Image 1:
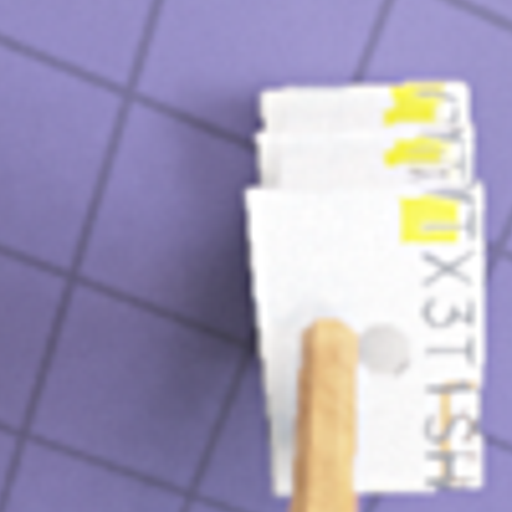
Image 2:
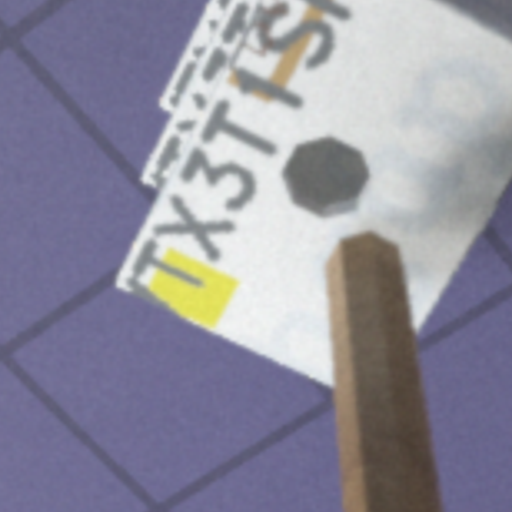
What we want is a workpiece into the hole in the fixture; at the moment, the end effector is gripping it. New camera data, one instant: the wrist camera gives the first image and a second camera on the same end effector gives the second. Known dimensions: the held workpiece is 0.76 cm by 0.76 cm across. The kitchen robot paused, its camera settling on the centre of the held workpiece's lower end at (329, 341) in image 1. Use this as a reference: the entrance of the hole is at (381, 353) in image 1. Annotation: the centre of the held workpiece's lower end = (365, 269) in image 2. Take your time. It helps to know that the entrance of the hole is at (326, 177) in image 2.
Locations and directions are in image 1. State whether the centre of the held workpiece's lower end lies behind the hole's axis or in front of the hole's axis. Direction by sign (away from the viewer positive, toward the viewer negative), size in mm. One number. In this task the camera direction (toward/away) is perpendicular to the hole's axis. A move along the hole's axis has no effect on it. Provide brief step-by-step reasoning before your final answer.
Image 1: leading end at (329, 341), hole at (381, 353)
Image 2: leading end at (365, 269), hole at (326, 177)
Let g be the gap along the axis, d the offset away from image 1's camera, and s the offset to the right in image 1
s ≈ -7.0 mm
In image 1 it looks -1.7 mm out along the axis: 0.43 g + 0.9 d + 0.03 s = -1.7
In image 2 it looks 8.3 mm out along the axis: 0.47 g - 0.81 d - 0.35 s = 8.3
Solving: g = 5.3 mm, d = -4.2 mm
So: -4.2
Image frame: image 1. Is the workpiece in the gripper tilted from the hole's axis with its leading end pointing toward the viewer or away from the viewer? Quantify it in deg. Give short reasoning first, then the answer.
If it were straight, the workpiece would be seen about 25° from end-on
It's seen about 34° from end-on
Its tail end leans 34 - 25 = 9° away from the viewer, so its leading end points toward the viewer
So: toward, 9 degrees
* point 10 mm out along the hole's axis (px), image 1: (382, 386)
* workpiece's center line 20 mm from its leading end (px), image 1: (326, 436)
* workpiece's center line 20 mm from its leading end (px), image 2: (375, 355)
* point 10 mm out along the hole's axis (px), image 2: (321, 228)
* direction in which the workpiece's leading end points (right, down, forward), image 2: [-0.09, -0.54, 0.84]
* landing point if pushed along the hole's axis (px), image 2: (367, 242)
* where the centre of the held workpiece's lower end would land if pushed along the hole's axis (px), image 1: (330, 324)
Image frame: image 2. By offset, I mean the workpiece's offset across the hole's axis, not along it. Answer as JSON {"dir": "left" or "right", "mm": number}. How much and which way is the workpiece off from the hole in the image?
{"dir": "right", "mm": 4.6}
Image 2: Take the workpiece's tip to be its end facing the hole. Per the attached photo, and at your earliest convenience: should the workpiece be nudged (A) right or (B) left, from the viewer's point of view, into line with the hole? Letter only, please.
B
